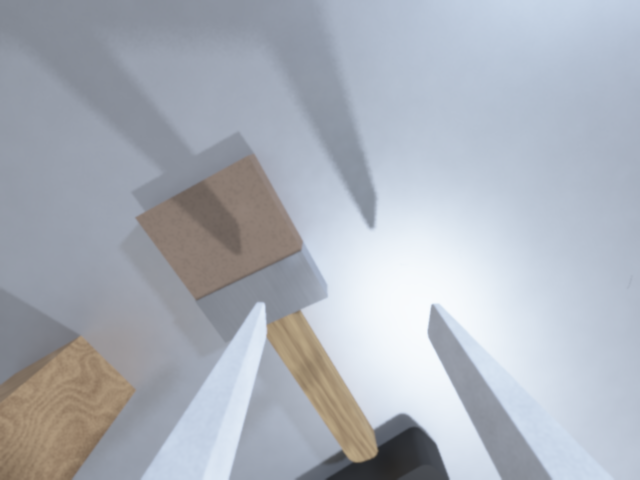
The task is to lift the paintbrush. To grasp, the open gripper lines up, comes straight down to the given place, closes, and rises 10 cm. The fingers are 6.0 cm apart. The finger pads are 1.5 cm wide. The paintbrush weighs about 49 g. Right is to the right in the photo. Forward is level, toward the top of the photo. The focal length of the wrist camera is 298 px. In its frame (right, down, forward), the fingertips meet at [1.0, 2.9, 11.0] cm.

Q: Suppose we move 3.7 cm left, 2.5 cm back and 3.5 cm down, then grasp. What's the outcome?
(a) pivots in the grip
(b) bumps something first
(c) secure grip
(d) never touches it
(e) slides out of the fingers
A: c

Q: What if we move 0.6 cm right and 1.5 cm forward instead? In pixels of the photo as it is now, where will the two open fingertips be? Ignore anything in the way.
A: [281, 281] and [452, 281]

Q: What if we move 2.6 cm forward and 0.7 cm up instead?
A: [256, 262] and [446, 262]

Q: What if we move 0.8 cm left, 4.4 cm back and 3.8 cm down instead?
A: [267, 346] and [378, 347]
